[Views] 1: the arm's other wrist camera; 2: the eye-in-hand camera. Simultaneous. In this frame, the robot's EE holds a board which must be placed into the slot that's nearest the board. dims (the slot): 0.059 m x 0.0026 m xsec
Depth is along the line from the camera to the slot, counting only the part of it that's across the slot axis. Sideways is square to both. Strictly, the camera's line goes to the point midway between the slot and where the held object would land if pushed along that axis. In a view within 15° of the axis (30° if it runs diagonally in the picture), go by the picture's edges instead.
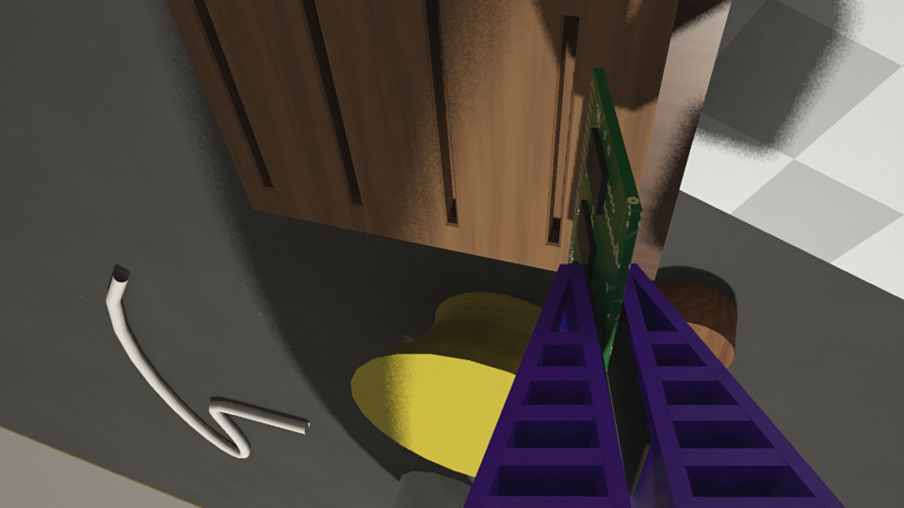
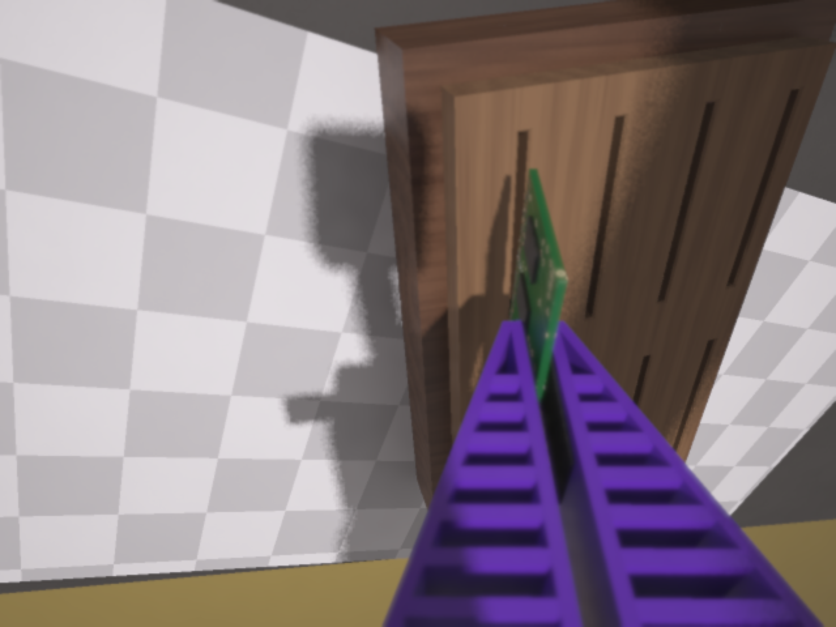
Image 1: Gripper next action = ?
Swing the board's tail end 16° left and 10° to the far side, pivoting on its leading end. Shift the board 6 mm left. Then push it straight in.
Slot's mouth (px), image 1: [560, 150]
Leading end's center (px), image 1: [578, 209]
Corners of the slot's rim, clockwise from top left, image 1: [563, 16], [578, 18], [558, 245], [547, 243]
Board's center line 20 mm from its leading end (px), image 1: [592, 289]
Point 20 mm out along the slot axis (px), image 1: [537, 224]
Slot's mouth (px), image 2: [517, 247]
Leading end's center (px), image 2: [517, 279]
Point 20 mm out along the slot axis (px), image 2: [553, 288]
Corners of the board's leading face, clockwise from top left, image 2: [528, 171], [536, 171], [509, 359], [503, 359]
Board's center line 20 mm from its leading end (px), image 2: [528, 342]
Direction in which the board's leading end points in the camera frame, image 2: [0.01, -0.70, 0.72]
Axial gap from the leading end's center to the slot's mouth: 14 mm
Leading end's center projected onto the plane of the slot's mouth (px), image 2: [494, 250]
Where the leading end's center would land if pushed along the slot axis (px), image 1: [592, 156]
